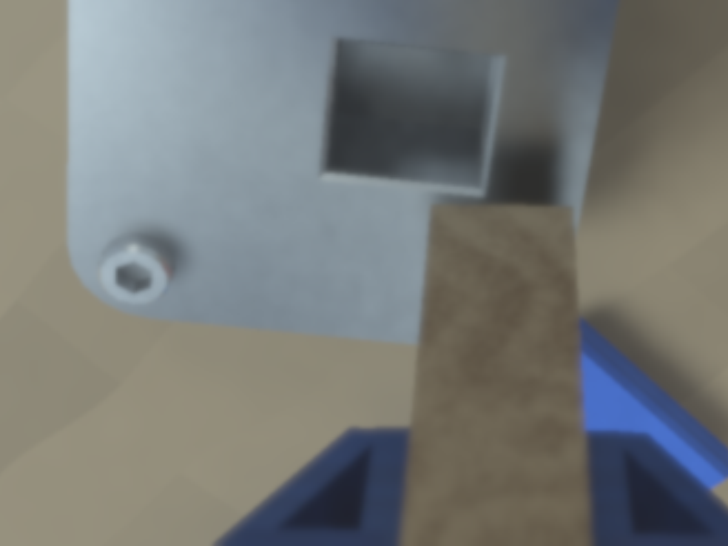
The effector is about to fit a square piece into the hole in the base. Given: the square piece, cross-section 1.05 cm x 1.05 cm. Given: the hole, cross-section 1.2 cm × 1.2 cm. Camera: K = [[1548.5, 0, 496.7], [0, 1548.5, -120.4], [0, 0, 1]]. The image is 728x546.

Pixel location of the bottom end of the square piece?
(500, 263)
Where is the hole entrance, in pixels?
(410, 119)
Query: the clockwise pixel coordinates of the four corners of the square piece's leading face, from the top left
(430, 204), (573, 206), (569, 321), (431, 318)
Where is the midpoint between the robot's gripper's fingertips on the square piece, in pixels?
(497, 468)
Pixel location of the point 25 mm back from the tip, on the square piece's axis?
(496, 525)
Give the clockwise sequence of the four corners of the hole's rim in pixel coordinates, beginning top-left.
(336, 42), (499, 59), (480, 192), (324, 175)
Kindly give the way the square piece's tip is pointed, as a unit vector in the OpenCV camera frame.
[0.01, -0.40, 0.92]
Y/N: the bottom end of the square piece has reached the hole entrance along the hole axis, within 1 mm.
No
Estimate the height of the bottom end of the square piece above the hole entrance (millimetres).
4.3 mm
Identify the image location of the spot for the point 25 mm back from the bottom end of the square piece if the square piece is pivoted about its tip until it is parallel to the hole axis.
(500, 535)
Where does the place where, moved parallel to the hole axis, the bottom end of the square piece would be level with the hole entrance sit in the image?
(501, 227)
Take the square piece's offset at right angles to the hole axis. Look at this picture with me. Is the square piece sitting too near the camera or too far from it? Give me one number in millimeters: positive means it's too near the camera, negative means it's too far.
-9.6 mm
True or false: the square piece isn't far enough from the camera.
False
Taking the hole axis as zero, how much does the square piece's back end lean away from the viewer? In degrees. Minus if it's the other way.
-1.9
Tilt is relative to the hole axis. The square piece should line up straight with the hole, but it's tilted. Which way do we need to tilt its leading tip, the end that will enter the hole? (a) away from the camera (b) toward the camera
b
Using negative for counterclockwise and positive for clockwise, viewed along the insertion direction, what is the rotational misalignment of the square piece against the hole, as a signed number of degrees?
-6.5°
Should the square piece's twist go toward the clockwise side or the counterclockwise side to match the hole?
clockwise
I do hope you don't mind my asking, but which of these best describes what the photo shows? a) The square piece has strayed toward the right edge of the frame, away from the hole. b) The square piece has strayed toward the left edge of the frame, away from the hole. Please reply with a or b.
a
